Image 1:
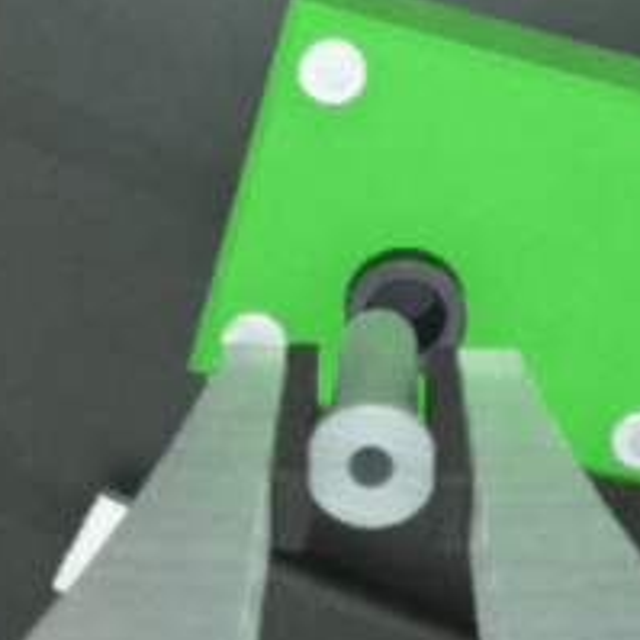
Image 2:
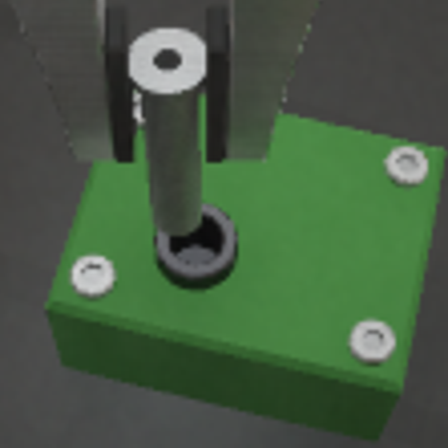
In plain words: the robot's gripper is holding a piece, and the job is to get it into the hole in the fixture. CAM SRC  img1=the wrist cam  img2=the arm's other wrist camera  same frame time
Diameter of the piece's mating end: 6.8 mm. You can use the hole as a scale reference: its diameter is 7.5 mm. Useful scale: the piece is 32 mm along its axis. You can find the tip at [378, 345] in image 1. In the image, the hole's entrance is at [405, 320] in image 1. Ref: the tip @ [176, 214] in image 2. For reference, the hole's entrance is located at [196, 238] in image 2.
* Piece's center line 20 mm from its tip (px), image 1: [374, 414]
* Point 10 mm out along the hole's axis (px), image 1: [407, 359]
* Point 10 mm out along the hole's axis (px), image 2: [196, 205]
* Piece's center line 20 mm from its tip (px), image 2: [171, 124]
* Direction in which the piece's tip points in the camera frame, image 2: [0.02, 0.56, 0.83]
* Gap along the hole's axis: 7 mm
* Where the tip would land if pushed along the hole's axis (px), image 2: [177, 237]
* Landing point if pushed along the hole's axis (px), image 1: [378, 318]

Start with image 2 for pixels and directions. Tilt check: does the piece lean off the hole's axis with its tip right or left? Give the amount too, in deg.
1 degree right

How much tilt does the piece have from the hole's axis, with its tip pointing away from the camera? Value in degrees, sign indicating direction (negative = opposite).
-5

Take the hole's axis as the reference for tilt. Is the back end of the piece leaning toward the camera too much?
No
